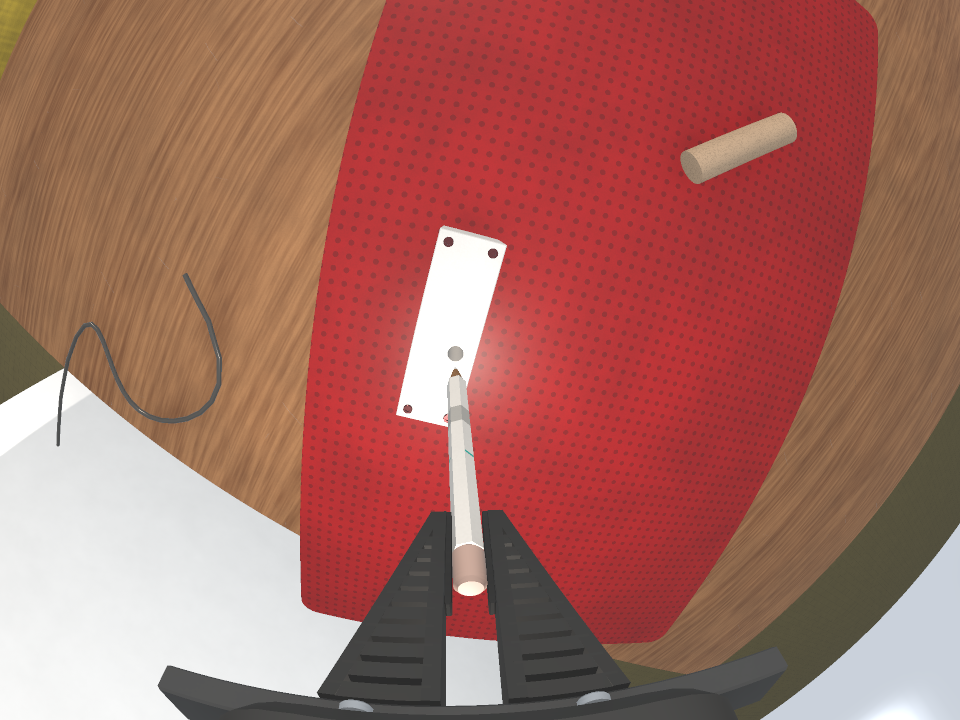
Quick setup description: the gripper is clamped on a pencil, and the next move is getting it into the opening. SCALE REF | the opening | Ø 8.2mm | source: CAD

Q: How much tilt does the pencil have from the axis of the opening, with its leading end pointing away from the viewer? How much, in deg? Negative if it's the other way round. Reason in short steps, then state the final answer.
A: If it were straight, the pencil would be seen about 20° from end-on
It's seen about 26° from end-on
Its rear end leans 26 - 20 = 6° away from the viewer, so its leading end points toward the viewer
Answer: -6
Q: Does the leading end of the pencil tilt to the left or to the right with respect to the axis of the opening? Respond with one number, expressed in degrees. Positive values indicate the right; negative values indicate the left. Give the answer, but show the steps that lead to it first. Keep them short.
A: Leading end at (455, 367)
50 mm back along its center line: (459, 434)
If it were straight, that would be at (454, 420)
The difference has a component of 5.6 px to the right
At about 3.09 px/mm, that's 5.6 / 3.09 = 1.8 mm
Its rear end leans asin(1.8 / 50) = 2° that way, so its leading end points to the left
Answer: -2
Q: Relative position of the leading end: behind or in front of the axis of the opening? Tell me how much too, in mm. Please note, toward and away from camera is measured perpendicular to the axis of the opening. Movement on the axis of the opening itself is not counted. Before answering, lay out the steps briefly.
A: Leading end at (455, 367), opening at (455, 353)
Gap along the axis ≈ 33.5 mm
Pushed straight in, it lands at (455, 344)
Its miss has a component of 9.1 px toward the viewer
Scale that way ≈ 1.91 px/mm
Offset = 9.1 / 1.91 = 4.8 mm
Answer: 4.8 mm in front
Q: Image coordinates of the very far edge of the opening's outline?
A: (455, 361)
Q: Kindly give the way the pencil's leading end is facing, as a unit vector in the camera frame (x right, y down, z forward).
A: [-0.08, -0.44, 0.90]
